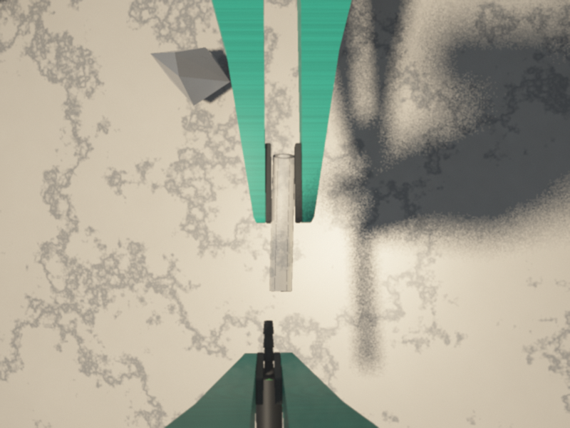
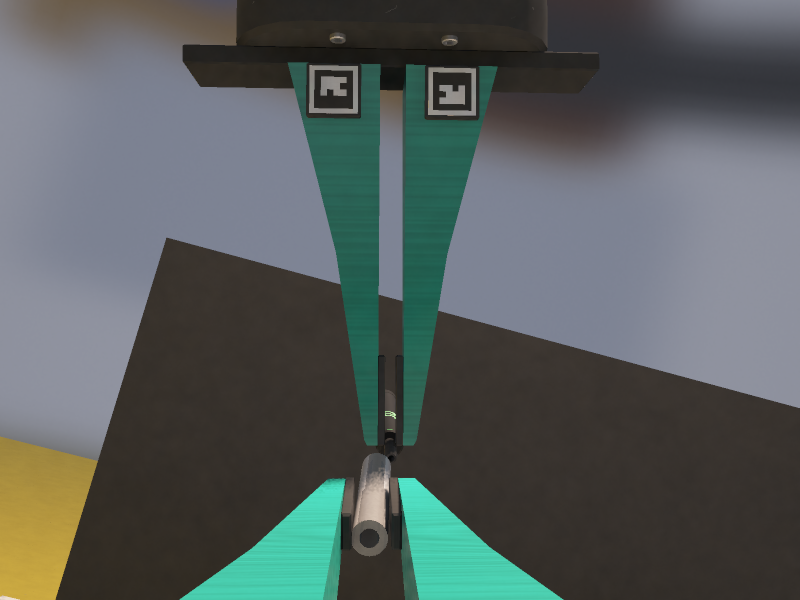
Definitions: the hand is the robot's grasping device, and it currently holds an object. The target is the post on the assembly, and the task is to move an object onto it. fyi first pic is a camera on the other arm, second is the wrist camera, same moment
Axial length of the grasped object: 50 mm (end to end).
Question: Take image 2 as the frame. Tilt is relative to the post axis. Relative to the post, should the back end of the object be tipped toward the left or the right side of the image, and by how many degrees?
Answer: Toward the right side, 2.1 degrees
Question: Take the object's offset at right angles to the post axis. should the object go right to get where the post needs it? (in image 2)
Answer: yes
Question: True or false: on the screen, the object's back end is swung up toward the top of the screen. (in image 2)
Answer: False
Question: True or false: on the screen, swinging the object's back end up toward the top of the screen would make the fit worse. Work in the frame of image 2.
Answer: False
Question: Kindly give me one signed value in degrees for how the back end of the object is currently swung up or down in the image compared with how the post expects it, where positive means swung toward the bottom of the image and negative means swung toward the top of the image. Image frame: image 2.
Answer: +3.2°
